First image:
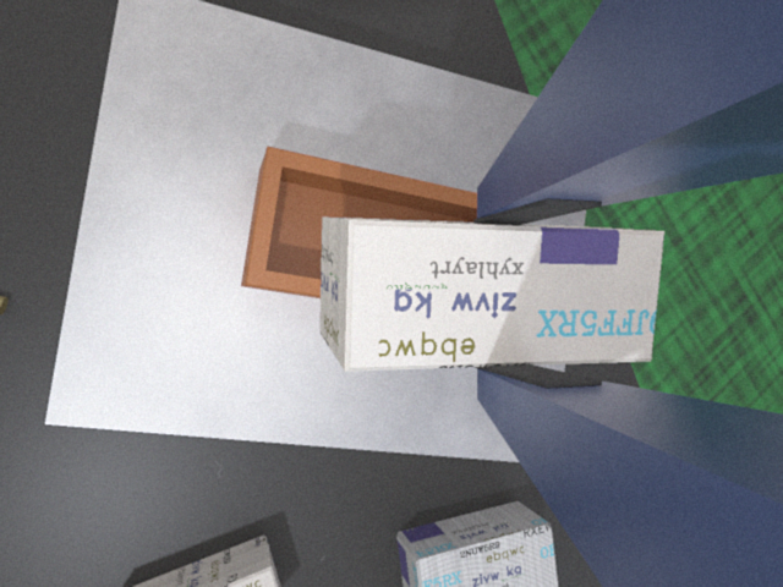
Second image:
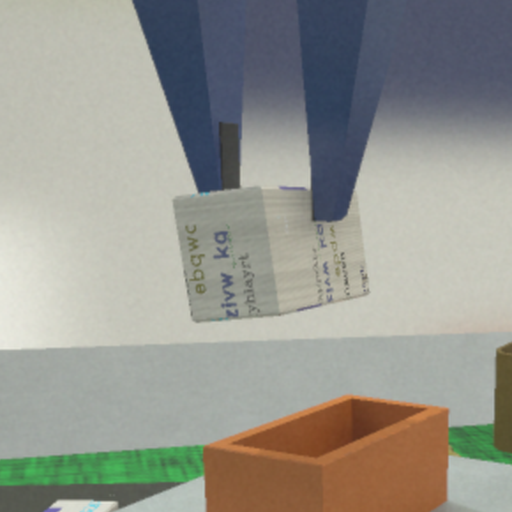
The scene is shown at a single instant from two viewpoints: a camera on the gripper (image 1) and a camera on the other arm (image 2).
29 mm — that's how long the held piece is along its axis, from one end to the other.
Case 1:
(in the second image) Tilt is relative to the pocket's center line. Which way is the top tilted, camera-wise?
Away from the camera.
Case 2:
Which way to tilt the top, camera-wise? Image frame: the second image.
Toward the camera.
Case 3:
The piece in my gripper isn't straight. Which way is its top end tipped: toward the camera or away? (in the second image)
Away from the camera.
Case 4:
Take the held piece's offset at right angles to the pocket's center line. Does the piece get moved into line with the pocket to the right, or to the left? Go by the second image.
right
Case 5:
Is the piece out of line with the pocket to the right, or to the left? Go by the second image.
left
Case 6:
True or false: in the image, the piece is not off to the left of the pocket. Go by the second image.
False
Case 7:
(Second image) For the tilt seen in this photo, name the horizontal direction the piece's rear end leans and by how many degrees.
Left, 7°
